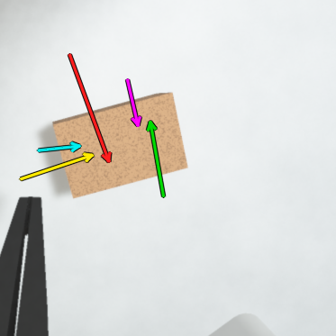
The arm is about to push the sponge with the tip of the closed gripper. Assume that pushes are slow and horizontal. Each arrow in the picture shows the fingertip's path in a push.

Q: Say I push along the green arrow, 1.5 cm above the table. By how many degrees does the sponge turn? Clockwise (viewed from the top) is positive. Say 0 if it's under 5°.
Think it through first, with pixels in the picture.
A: The push goes from (163, 196) to (150, 122).
In the picture, it goes mostly up.
The center of mass is at (116, 143).
The push's line passes right of the center of mass.
Pushing up, right of the center of mass, turns it counterclockwise.
Answer: -36
